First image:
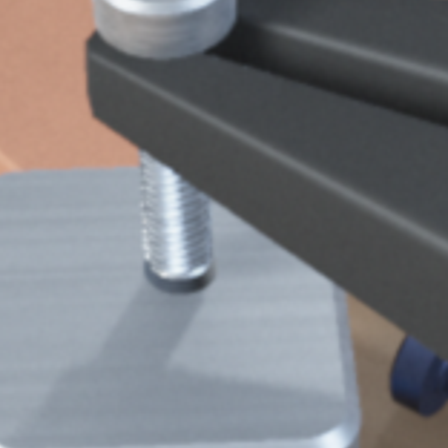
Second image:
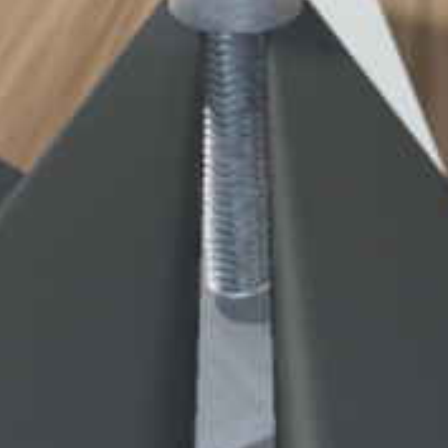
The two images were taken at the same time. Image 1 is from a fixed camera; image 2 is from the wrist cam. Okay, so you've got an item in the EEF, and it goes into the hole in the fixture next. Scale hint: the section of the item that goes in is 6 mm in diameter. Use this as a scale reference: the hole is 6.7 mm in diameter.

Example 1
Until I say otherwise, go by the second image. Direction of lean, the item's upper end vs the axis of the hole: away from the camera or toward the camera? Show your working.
If it were straight, the item would be seen about 54° from end-on
It's seen about 56° from end-on
Its upper end leans 56 - 54 = 2° away from the camera, so its tip points toward the camera
=> away
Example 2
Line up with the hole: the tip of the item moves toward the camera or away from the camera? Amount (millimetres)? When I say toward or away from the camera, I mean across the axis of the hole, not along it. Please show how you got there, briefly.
The second image: tip at [238, 280], hole at [251, 301]
The first image: tip at [179, 256], hole at [180, 267]
Let g be the gap along the axis, d the offset away from the second image's camera, and s the offset to the right in the second image
s ≈ -1.1 mm
In the second image it looks 1.8 mm out along the axis: 0.8 g + 0.6 d = 1.8
In the first image it looks -0.1 mm across the axis (right is positive): -0.87 d + 0.5 s = -0.1
Solving: g = 2.6 mm, d = -0.5 mm
=> away, 0.5 mm
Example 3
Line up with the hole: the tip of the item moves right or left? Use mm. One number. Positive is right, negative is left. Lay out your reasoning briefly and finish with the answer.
Tip at [238, 280], hole at [251, 301]
Gap along the axis ≈ 2.7 mm
Pushed straight in, it lands at [238, 305]
Its miss has a component of 12.5 px left
Scale that way ≈ 10.89 px/mm
Offset = 12.5 / 10.89 = 1.1 mm
=> 1.1
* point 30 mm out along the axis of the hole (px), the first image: [179, 3]
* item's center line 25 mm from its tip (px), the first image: [166, 33]
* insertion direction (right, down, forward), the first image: [-0.02, 0.70, 0.71]
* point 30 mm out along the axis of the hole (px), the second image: [252, 6]
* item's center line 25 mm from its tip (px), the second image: [236, 28]
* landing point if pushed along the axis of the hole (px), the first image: [180, 278]
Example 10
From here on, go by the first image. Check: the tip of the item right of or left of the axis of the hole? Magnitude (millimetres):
left, 0.1 mm
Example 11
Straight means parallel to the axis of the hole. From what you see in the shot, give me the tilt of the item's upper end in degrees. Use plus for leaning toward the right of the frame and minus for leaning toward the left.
-2°
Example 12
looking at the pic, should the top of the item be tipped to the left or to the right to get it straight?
right
